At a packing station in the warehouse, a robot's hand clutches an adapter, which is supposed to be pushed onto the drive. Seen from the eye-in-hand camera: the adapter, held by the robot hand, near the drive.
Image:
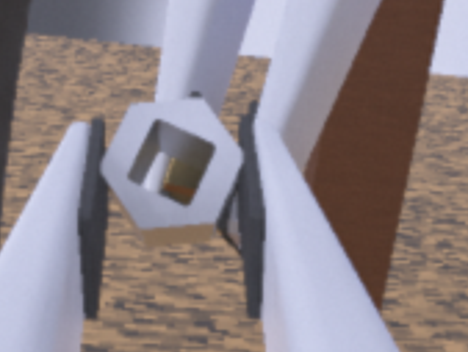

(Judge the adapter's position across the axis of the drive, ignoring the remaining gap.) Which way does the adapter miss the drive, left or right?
left
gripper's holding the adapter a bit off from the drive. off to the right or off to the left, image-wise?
to the left
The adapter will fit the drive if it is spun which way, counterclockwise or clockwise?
counterclockwise
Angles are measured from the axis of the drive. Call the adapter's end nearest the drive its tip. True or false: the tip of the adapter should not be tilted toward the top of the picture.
True
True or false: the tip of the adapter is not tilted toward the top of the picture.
False
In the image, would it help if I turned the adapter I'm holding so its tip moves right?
Yes
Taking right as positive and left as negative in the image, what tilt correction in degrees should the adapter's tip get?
18.6°
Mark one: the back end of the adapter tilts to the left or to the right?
right
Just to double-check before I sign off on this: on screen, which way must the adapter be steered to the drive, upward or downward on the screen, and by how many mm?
Upward, 5 mm
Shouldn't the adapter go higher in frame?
Yes
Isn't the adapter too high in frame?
No
